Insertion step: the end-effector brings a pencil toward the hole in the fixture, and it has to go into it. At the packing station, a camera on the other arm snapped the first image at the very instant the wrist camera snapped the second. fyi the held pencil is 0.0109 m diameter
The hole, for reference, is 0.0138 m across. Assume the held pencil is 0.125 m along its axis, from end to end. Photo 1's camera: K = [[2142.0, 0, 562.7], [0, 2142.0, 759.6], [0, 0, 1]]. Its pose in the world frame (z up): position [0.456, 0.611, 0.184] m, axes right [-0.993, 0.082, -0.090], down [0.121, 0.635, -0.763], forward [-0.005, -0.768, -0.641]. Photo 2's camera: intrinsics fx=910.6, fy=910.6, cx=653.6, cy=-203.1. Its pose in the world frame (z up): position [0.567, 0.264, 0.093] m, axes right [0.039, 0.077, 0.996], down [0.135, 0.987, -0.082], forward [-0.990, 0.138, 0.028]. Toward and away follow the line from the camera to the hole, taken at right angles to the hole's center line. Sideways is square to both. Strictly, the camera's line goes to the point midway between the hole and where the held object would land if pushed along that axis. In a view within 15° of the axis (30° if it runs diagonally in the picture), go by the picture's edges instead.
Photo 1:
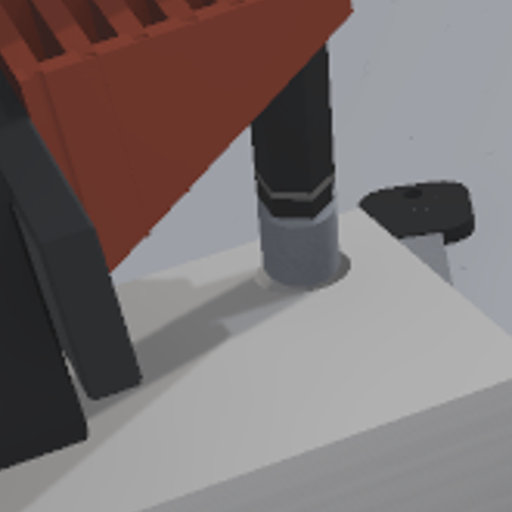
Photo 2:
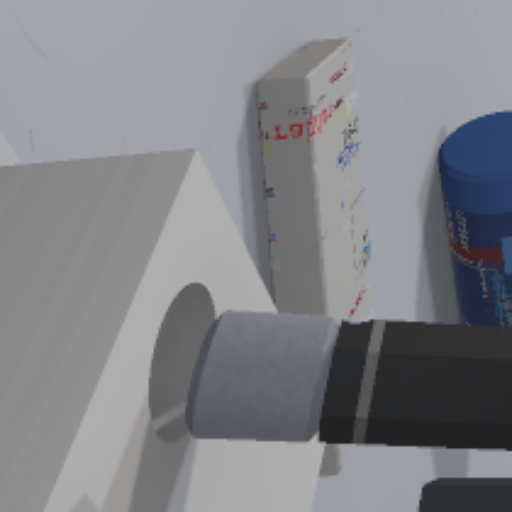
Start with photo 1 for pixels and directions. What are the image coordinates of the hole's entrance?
(303, 270)
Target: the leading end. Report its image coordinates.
(301, 266)
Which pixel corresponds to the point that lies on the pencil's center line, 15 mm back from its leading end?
(295, 181)
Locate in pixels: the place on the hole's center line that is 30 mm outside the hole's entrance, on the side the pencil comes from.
(265, 66)
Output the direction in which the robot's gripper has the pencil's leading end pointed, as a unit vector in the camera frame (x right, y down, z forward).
[-0.04, 0.58, 0.81]
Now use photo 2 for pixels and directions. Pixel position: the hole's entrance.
(185, 359)
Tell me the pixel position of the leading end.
(201, 371)
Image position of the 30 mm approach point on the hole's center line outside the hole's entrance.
(486, 330)
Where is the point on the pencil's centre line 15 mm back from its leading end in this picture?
(355, 379)
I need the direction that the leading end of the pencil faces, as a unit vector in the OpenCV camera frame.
[-0.97, -0.16, -0.17]
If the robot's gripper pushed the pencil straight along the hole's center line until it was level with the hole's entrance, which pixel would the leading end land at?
(187, 372)
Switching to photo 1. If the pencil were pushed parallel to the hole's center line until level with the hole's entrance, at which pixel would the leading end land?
(303, 274)
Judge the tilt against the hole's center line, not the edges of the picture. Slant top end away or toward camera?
away
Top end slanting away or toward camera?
toward
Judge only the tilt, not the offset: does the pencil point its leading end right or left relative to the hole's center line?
Left
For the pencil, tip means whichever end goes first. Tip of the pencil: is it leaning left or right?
Left.
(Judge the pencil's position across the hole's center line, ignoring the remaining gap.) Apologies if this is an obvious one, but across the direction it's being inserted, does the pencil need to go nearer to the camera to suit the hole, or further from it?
further
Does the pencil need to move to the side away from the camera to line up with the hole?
Yes
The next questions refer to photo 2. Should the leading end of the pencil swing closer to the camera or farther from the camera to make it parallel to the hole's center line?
Farther
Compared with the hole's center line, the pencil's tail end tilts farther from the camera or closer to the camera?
Farther
